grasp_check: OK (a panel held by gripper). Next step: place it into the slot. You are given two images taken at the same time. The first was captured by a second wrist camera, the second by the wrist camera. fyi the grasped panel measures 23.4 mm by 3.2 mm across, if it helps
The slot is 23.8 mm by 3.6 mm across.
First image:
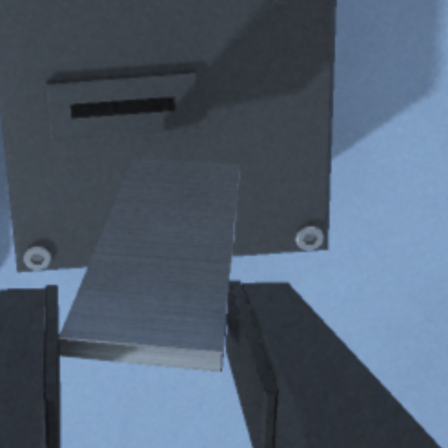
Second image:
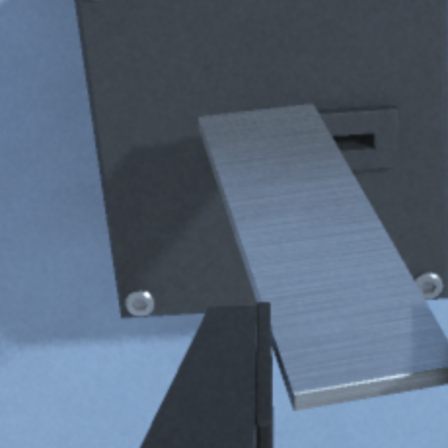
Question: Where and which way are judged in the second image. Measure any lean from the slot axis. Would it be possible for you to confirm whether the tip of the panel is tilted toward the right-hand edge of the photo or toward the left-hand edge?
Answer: It is tilted toward the left-hand edge.
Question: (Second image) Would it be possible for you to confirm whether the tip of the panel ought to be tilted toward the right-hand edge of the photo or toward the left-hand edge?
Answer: It ought to be tilted toward the right-hand edge.
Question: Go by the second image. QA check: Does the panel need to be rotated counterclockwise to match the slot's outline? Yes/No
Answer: Yes
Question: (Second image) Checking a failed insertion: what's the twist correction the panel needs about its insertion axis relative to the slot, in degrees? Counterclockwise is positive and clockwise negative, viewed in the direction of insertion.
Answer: 3°
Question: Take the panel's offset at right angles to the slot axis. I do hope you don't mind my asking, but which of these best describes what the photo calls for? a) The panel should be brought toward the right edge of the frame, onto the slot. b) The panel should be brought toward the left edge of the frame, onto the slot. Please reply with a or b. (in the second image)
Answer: a
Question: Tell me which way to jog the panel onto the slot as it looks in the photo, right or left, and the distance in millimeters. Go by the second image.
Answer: Right, 13.0 millimeters
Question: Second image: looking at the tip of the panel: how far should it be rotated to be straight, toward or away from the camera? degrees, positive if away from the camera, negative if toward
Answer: +6°
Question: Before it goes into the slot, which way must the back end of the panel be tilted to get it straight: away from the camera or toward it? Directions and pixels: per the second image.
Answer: The back end must be tilted 6° toward the camera.
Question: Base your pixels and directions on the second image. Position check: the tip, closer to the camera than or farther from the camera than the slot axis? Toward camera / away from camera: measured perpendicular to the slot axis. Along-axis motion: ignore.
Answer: Closer
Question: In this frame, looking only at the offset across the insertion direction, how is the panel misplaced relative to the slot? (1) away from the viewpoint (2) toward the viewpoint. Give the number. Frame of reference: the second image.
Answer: 2
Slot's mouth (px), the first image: (123, 107)
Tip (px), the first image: (185, 167)
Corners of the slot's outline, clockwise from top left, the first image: (70, 104), (175, 96), (175, 111), (71, 118)
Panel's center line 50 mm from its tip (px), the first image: (161, 264)
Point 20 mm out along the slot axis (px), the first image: (130, 143)
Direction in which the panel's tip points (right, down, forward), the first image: [0.21, -0.26, 0.94]
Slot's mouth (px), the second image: (319, 144)
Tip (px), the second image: (256, 116)
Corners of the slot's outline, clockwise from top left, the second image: (263, 140), (374, 133), (375, 148), (264, 155)
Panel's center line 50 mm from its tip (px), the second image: (320, 259)
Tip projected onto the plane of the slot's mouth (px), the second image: (257, 99)
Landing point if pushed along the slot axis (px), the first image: (179, 148)
